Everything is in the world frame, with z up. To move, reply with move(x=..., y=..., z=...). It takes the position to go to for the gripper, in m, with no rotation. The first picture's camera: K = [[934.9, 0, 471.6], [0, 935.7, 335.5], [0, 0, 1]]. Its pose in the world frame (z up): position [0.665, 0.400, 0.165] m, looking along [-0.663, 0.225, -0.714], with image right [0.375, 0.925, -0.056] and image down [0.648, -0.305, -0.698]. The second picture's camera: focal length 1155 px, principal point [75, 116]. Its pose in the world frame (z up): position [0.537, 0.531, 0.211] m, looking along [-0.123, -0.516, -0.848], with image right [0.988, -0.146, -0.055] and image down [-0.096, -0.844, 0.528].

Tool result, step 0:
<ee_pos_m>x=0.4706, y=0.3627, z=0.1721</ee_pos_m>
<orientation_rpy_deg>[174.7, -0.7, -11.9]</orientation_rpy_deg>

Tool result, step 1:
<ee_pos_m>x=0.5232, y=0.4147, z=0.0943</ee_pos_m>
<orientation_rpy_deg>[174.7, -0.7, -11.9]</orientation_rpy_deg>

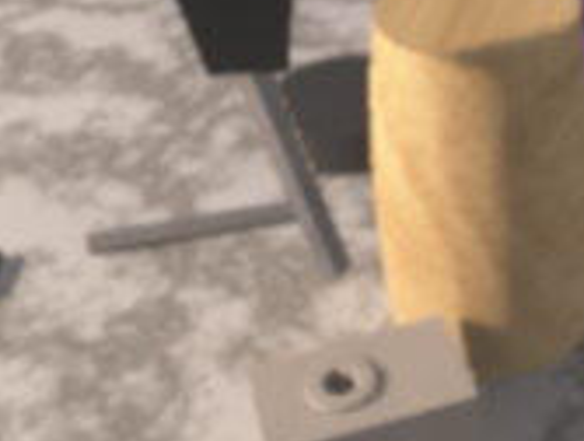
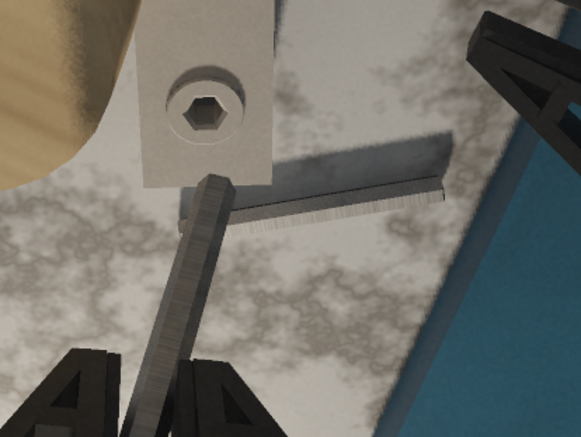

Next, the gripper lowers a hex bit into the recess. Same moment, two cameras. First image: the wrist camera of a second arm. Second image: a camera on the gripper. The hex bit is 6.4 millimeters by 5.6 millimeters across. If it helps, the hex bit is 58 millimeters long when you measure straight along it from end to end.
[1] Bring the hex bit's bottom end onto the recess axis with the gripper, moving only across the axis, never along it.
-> move(x=0.5220, y=0.4107, z=0.0943)
